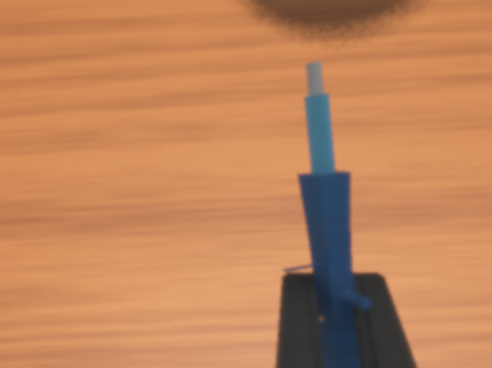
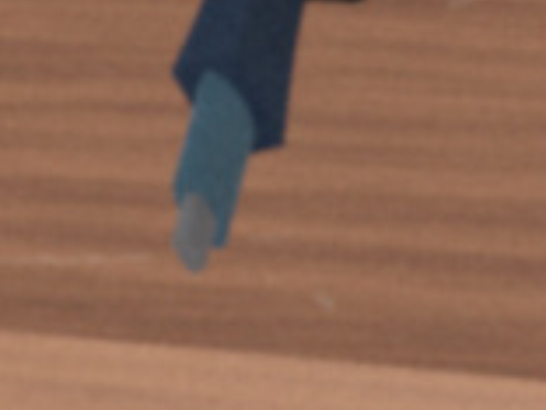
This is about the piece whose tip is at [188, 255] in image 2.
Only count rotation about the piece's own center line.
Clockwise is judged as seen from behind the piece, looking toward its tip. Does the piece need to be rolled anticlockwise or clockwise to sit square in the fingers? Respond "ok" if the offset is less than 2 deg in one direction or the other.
Anticlockwise

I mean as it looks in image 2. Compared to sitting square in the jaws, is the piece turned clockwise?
No
